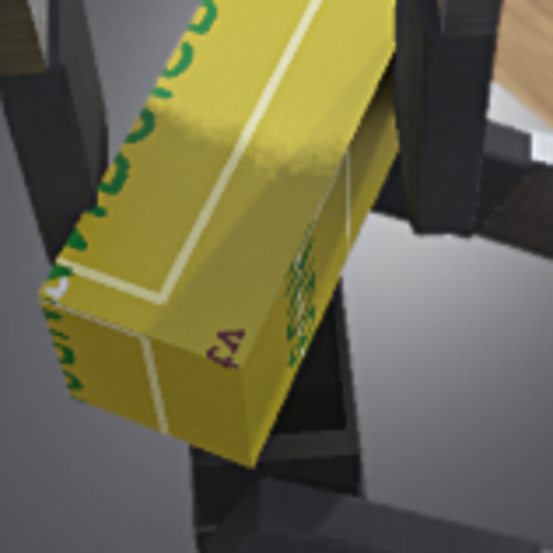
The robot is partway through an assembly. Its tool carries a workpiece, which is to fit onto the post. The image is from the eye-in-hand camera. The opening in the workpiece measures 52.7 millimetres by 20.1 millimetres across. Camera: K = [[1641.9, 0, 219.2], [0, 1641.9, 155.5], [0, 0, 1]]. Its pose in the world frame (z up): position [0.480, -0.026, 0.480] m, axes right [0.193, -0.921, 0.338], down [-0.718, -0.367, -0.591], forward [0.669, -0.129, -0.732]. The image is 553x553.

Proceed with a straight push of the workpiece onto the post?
Not yet. Twist the workpiece 27 deg anticlockwise, as seen from its tail end. Then push it straight on.
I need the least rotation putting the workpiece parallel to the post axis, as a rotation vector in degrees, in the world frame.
[0, 0, 0]
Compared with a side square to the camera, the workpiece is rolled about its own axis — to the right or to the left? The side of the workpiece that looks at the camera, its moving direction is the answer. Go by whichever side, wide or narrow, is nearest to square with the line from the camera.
Left
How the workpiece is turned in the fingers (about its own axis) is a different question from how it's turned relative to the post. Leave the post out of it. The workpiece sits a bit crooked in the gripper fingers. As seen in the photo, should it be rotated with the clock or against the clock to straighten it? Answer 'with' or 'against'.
against
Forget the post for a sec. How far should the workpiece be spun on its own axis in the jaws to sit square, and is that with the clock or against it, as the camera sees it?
27 degrees against the clock
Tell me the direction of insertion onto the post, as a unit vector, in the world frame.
[0.17, -0.37, -0.91]
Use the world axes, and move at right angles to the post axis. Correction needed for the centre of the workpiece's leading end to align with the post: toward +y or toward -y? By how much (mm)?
0 mm
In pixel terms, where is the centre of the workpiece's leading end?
(257, 236)
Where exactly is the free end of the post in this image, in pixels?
(259, 263)
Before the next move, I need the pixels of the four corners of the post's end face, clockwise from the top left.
(173, 99), (318, 87), (360, 453), (191, 467)
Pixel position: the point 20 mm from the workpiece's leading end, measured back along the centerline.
(249, 141)
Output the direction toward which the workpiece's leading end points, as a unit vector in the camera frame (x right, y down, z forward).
[0.06, 0.56, 0.83]
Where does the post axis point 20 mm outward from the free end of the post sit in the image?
(252, 174)
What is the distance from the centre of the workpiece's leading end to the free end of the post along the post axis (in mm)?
7 mm
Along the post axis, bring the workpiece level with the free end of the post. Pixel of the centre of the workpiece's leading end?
(260, 265)
